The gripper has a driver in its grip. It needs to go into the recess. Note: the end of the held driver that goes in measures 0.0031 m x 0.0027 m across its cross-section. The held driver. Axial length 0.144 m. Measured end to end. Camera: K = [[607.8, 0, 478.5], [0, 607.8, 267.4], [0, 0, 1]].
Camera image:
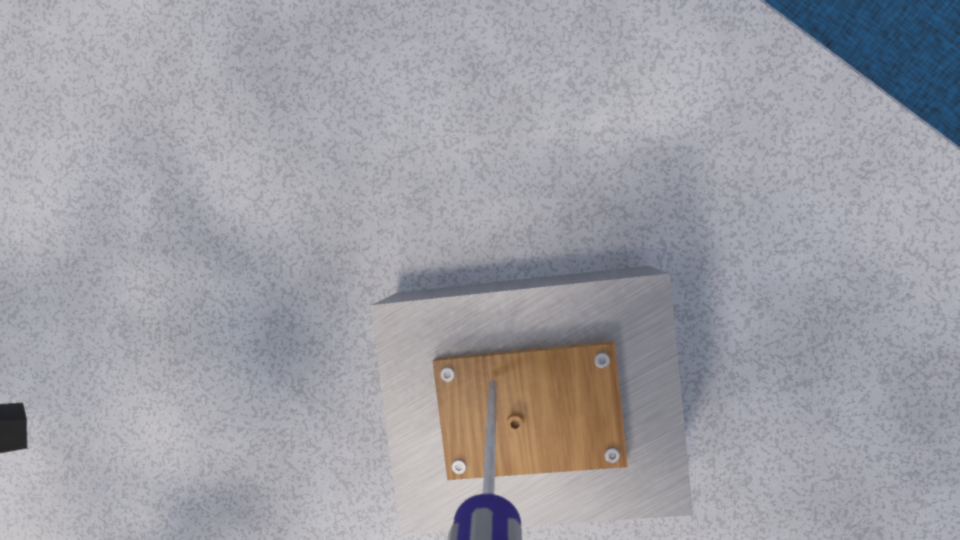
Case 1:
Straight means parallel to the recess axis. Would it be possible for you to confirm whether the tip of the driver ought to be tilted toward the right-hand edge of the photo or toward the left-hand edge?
It ought to be tilted toward the right-hand edge.
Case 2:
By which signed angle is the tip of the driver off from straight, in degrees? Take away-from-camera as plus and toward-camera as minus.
-7.0°
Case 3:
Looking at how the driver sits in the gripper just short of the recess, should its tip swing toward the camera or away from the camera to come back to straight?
Its tip should swing 7.0° away from the camera.
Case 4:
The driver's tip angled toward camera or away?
toward
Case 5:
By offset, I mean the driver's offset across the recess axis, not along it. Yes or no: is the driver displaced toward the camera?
Yes
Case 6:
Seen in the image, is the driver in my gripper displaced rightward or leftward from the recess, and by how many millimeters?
Leftward, 11.1 mm
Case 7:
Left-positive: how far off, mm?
11.1 mm
